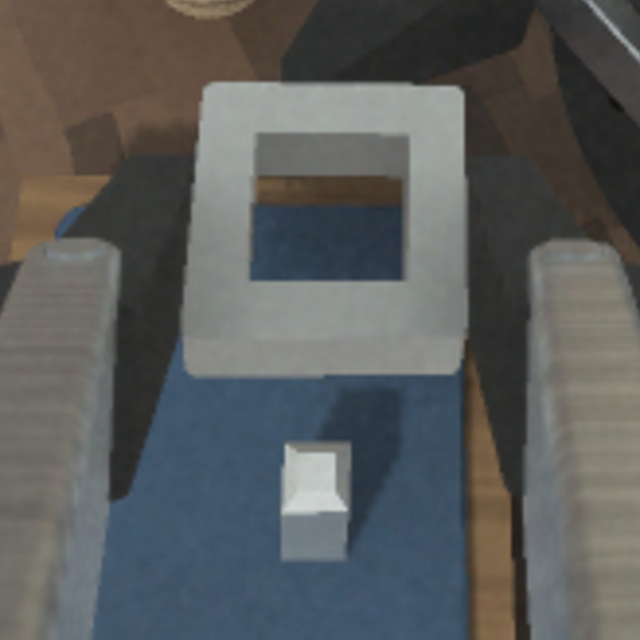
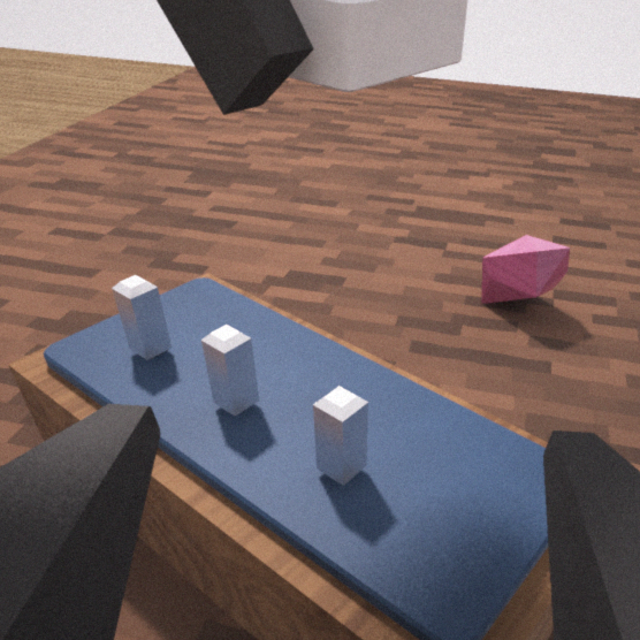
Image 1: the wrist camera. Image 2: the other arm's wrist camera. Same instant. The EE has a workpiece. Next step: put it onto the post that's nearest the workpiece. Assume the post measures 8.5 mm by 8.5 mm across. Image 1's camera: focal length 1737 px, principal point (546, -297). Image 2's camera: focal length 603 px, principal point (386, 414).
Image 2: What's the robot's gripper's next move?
It's lined up and straight, so guide it straight on.
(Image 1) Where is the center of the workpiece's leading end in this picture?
(328, 245)
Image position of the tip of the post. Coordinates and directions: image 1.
(317, 472)
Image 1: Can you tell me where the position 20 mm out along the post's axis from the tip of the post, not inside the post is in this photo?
(319, 414)
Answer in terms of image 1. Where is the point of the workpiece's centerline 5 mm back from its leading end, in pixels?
(329, 223)
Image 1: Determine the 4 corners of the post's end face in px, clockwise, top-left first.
(299, 453), (336, 452), (335, 491), (297, 492)
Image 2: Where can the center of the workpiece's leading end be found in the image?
(339, 59)
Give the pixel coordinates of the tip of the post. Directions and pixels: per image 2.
(340, 396)
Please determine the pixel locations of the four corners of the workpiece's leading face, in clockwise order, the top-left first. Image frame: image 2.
(207, 57), (332, 34), (464, 62), (348, 94)
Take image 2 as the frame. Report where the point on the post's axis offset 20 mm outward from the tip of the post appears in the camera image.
(339, 317)
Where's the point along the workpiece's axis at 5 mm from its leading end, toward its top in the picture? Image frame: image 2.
(339, 18)
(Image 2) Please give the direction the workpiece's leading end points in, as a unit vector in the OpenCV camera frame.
[-0.04, 0.75, 0.66]
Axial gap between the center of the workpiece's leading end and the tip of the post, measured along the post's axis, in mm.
63.9 mm
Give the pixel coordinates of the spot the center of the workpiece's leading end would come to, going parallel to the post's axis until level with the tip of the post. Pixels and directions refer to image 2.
(343, 398)
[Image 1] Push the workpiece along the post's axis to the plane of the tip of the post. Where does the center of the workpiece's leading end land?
(317, 465)
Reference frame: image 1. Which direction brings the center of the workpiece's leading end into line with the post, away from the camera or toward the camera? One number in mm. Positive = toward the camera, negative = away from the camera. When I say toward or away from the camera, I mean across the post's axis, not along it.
0.9
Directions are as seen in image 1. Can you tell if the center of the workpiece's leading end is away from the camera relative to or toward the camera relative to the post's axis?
Away
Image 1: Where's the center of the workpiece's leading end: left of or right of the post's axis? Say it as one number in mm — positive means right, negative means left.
0.0
